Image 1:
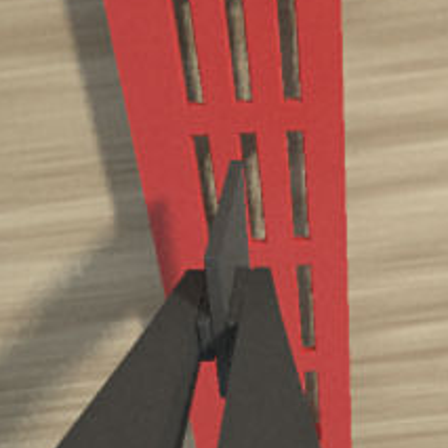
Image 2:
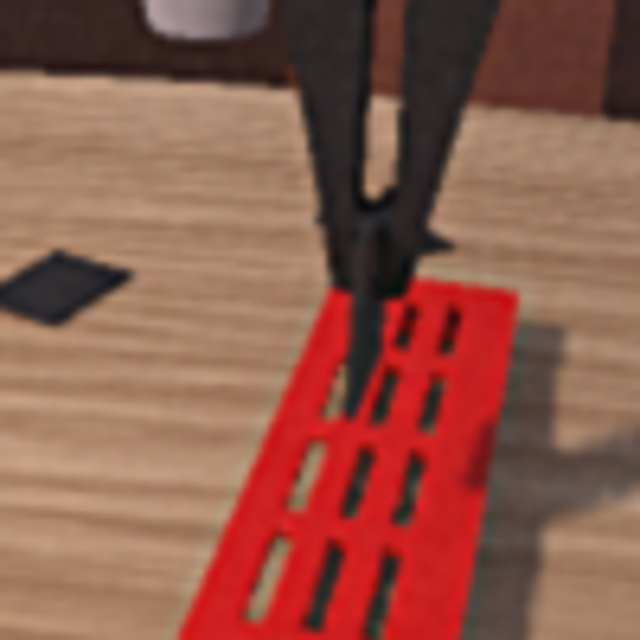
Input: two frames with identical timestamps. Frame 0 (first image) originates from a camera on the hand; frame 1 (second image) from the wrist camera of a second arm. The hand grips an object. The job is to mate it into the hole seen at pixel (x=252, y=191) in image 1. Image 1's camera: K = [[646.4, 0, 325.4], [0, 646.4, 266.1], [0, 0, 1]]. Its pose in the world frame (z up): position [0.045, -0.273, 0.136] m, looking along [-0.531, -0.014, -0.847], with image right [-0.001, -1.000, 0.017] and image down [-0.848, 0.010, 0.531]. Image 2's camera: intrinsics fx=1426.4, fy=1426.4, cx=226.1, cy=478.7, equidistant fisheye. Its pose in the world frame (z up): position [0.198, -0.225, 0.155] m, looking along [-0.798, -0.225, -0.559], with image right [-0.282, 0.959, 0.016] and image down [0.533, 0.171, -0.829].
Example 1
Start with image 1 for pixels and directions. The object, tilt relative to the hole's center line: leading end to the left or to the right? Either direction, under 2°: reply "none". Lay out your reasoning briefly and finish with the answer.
Leading end at (241, 222)
30 mm back along its center line: (221, 325)
If it were straight, that would be at (220, 325)
The difference has a component of 0.7 px to the right
At about 7.28 px/mm, that's 0.7 / 7.28 = 0.1 mm
Its rear end leans asin(0.1 / 30) = 0° that way
Answer: none
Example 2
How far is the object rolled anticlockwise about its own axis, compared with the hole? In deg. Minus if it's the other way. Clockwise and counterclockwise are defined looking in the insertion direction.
-2
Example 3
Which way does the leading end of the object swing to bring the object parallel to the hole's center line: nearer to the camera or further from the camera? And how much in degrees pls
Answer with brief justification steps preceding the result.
Leading end at (241, 222)
30 mm back along its center line: (221, 325)
If it were straight, that would be at (220, 325)
The difference has a component of 0.1 px nearer to the camera
At about 5.72 px/mm, that's 0.1 / 5.72 = 0.0 mm
Its rear end leans asin(0.0 / 30) = 0° that way
Answer: 0°
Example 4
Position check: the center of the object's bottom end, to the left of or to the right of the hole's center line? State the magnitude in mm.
1.0 mm left
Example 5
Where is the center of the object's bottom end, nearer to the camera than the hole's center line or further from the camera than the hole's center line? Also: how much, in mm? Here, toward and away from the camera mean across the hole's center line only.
3.9 mm nearer
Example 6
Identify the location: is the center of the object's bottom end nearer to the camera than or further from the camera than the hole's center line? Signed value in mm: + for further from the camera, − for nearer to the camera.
-3.9
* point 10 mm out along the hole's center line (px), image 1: (248, 213)
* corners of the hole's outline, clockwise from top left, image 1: (237, 134), (254, 133), (265, 243), (250, 244)
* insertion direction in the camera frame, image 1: [-0.02, -0.53, 0.85]
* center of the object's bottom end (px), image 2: (363, 385)
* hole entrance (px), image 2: (359, 477)
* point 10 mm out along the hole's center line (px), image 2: (363, 430)
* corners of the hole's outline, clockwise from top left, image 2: (362, 439), (380, 442), (356, 518), (337, 515)
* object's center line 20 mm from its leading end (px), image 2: (371, 279)
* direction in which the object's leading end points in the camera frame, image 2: [-0.01, 0.83, 0.56]
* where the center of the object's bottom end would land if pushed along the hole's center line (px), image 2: (355, 489)
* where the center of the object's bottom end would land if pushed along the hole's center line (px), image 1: (250, 173)
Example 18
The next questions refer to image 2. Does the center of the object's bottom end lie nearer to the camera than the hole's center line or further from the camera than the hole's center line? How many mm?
4.0 mm nearer
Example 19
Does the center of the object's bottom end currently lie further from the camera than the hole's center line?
no
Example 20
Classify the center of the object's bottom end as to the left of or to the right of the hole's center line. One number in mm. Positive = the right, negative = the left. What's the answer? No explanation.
-0.6
